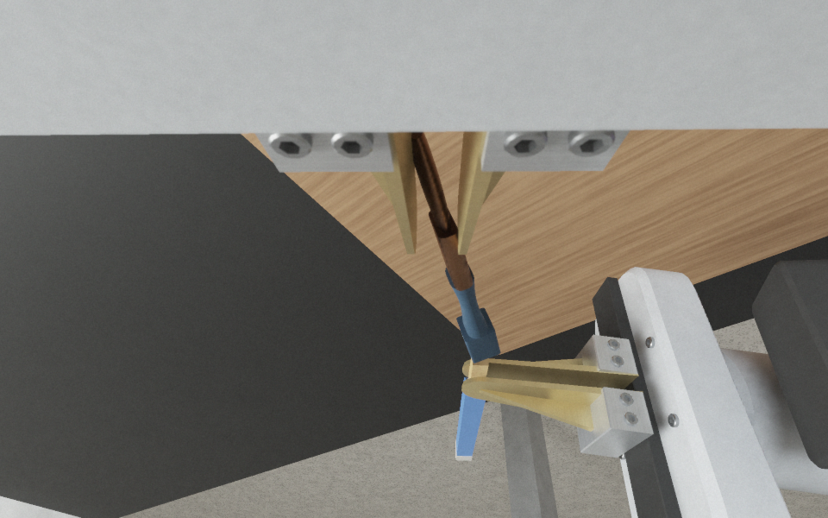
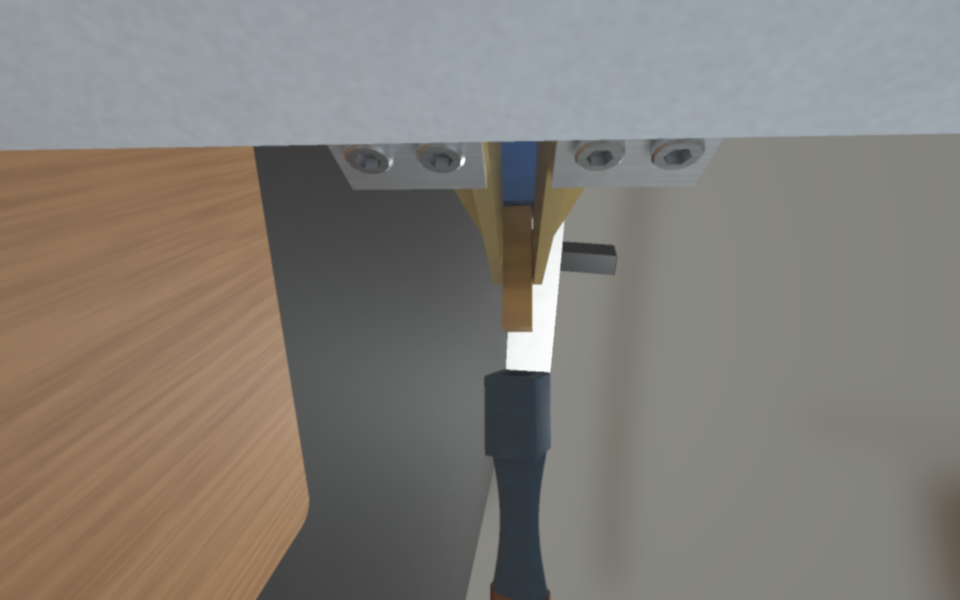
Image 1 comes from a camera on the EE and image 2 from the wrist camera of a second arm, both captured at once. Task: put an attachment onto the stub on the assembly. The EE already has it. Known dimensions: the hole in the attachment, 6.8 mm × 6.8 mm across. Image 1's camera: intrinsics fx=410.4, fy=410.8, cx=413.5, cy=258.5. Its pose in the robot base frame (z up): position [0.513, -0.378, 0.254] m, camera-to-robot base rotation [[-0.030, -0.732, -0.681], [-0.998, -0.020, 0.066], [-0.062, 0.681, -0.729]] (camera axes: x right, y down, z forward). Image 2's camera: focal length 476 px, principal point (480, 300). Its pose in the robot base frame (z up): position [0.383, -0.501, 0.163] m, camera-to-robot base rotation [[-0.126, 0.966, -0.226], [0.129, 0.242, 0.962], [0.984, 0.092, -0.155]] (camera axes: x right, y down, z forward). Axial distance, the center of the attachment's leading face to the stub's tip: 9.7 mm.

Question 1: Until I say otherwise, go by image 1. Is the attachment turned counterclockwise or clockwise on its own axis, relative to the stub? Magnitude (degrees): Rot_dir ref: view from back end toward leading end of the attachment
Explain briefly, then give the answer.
Across its leading end, its midline runs from (468, 351) to (495, 341)
Matched to the stub, that would run from (467, 348) to (496, 345)
So it's rolled about 17° counterclockwise
Final answer: Counterclockwise, 17°
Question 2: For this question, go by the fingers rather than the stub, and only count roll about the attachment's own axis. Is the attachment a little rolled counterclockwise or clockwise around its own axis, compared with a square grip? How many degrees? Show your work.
Across its leading end, its midline runs from (468, 351) to (495, 341)
Square in the fingers, that would run from (467, 348) to (496, 345)
So it's rolled about 17° counterclockwise
Final answer: Counterclockwise, 17°
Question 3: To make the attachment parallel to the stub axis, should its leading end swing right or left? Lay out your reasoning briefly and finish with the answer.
Leading end at (482, 346)
50 mm back along its center line: (457, 269)
If it were straight, that would be at (496, 267)
The difference has a component of 37.8 px left
At about 3.22 px/mm, that's 37.8 / 3.22 = 11.7 mm
Its back end leans asin(11.7 / 50) = 14° that way, so its leading end points right
Final answer: Left
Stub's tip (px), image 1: (480, 358)
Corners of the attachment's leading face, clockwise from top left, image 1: (464, 340), (490, 330), (501, 353), (473, 364)
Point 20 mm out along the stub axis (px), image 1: (484, 333)
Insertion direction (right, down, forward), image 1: [0.04, 0.65, 0.75]
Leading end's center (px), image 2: (517, 373)
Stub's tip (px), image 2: (518, 329)
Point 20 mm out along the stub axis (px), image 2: (517, 421)
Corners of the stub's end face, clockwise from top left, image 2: (502, 327), (532, 327), (533, 332), (504, 332)
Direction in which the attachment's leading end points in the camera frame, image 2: [-0.01, -1.00, 0.00]
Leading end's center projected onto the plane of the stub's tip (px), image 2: (518, 329)
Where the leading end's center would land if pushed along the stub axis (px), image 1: (480, 358)
